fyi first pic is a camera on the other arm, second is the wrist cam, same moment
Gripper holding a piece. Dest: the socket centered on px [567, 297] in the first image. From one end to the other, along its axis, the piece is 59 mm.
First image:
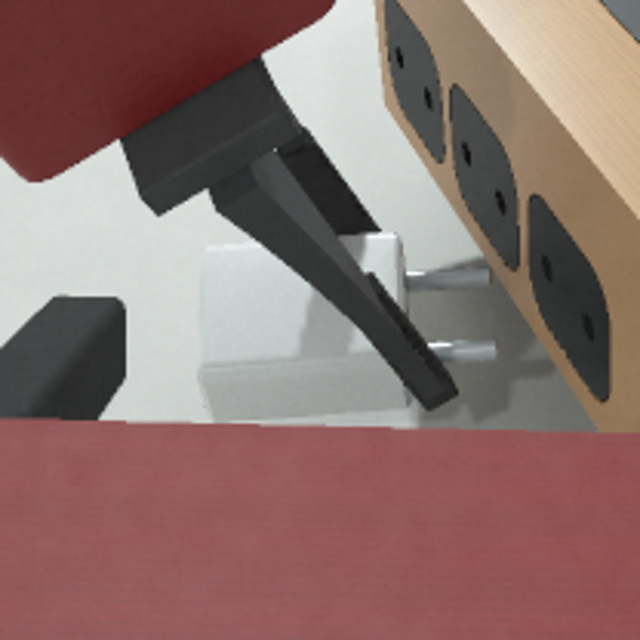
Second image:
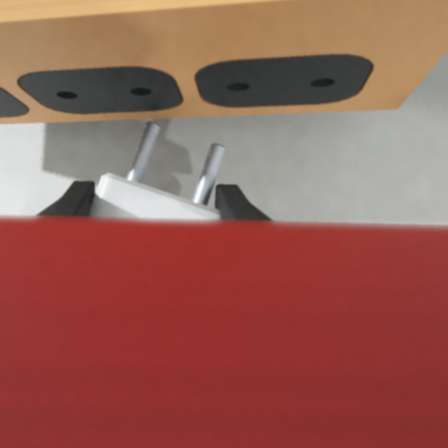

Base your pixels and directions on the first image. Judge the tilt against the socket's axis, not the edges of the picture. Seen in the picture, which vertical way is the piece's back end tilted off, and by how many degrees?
Up, 11°

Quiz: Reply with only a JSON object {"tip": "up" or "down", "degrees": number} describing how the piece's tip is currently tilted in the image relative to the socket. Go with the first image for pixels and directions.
{"tip": "down", "degrees": 11}

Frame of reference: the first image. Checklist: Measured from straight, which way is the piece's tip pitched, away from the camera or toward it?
The tip is pitched 14° toward the camera.

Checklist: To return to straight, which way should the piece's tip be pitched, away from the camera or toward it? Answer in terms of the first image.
The tip should be pitched 14° away from the camera.

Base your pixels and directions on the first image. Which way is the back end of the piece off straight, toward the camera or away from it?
Away from the camera, by 14°.

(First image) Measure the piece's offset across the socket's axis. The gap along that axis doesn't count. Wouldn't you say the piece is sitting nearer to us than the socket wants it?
No

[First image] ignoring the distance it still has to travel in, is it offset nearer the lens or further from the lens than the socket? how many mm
further from the lens, 31 mm

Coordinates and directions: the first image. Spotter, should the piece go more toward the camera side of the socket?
Yes
